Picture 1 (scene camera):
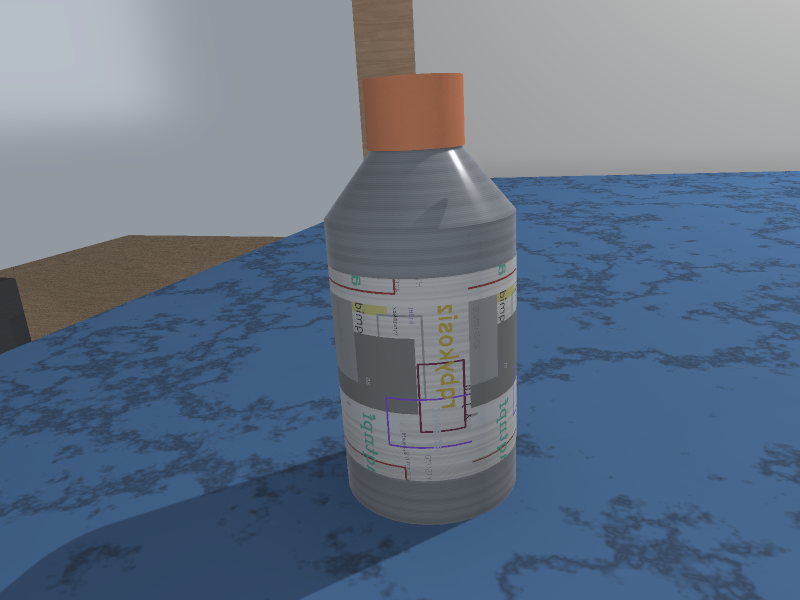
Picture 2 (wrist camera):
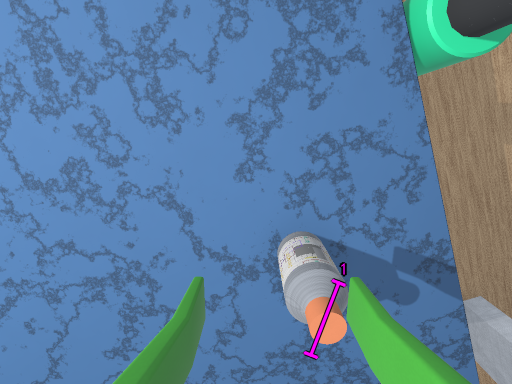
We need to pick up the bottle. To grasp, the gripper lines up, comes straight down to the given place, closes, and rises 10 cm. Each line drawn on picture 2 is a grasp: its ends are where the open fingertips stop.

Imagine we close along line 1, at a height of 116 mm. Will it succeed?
Yes
